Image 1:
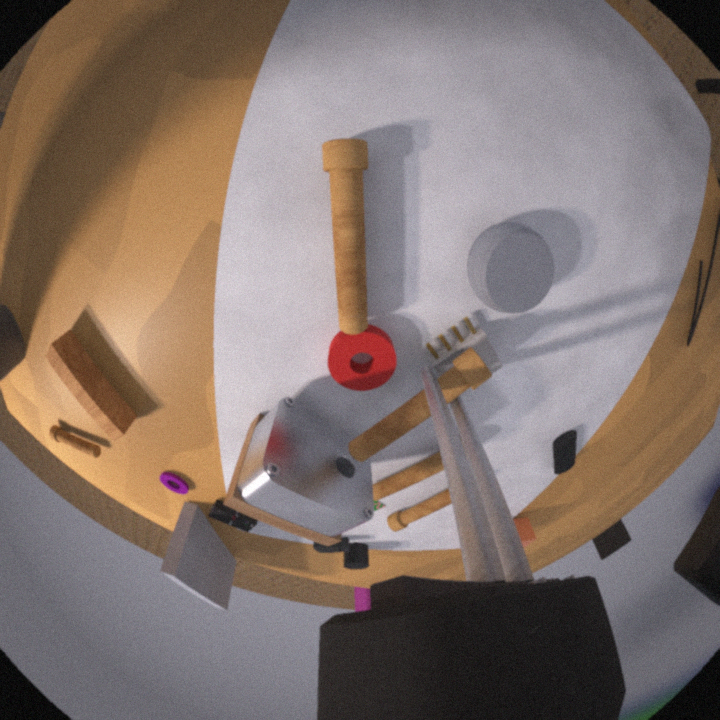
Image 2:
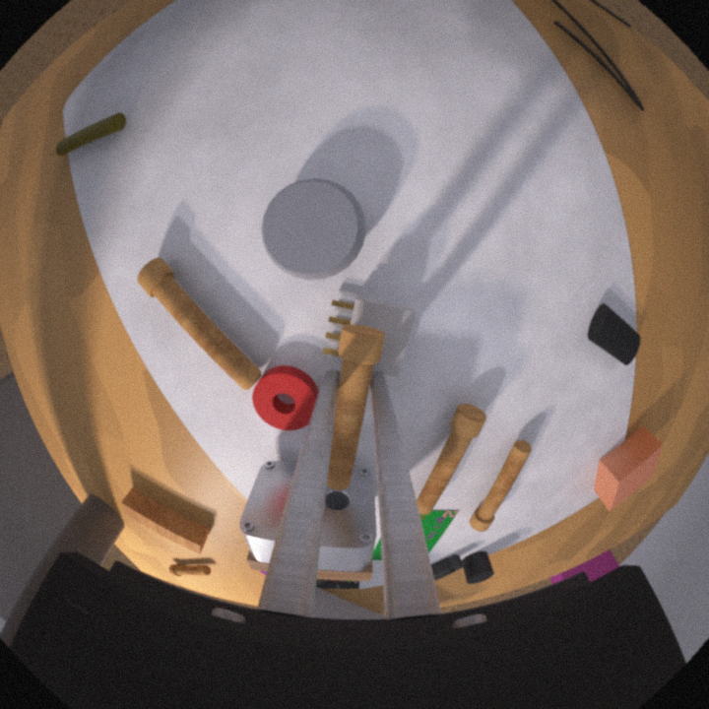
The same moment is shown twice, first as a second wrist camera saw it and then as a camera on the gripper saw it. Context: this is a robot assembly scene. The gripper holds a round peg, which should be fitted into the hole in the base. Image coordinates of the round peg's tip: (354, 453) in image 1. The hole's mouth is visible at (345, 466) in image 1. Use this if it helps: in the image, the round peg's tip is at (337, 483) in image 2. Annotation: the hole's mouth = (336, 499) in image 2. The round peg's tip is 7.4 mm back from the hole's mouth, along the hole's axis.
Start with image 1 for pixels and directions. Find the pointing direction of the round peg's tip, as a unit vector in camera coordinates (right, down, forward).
[-0.75, 0.61, 0.27]
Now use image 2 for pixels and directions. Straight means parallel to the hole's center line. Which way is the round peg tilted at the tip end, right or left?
Left
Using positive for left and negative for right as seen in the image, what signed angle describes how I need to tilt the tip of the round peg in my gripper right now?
-6°
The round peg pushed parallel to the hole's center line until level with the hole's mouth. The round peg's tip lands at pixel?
(337, 492)
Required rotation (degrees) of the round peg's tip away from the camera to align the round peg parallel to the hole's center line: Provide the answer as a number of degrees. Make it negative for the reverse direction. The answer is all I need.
4
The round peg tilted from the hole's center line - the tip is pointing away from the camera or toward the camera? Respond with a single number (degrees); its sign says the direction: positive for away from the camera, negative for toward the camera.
-4
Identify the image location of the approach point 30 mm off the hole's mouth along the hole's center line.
(337, 460)
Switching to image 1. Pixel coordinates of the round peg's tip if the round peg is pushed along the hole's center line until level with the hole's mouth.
(345, 459)
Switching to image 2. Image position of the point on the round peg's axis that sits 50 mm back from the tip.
(351, 404)
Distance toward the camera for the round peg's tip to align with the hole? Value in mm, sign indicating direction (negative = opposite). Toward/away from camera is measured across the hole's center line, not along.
5
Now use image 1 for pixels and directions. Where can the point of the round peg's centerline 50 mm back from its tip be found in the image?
(427, 402)
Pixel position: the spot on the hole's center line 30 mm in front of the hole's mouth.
(384, 439)
